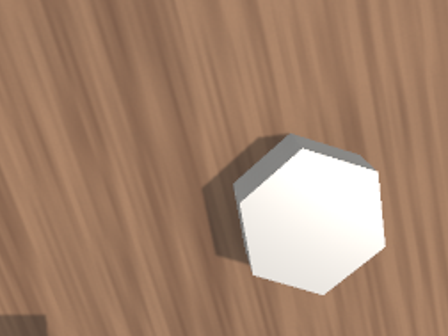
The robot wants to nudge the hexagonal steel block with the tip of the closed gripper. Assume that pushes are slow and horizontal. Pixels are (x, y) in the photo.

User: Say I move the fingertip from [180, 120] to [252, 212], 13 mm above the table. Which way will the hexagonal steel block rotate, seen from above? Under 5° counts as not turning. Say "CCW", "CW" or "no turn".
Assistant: CCW
